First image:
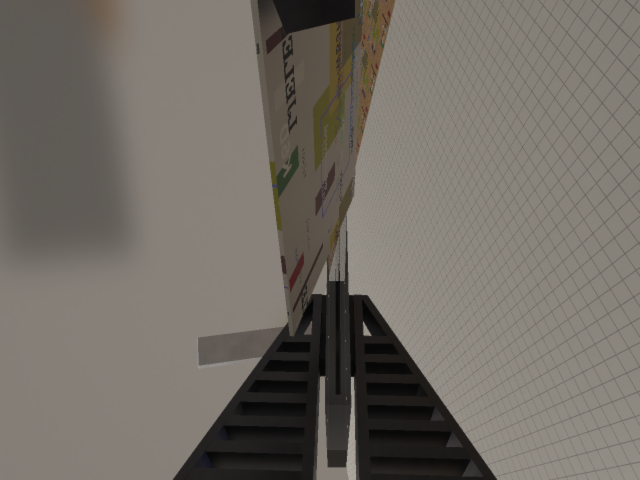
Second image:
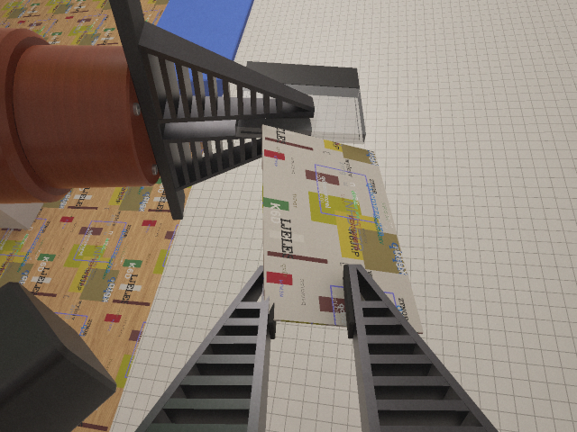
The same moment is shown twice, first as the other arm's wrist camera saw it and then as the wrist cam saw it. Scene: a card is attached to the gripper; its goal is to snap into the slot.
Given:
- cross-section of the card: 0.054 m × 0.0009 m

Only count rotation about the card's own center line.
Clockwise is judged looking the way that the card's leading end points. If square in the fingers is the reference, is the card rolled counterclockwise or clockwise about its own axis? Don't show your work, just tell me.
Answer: Clockwise

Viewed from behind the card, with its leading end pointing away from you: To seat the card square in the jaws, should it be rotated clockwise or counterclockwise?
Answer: Counterclockwise

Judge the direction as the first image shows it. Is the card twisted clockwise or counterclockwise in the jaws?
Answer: Clockwise

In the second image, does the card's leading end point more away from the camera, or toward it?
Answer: Away
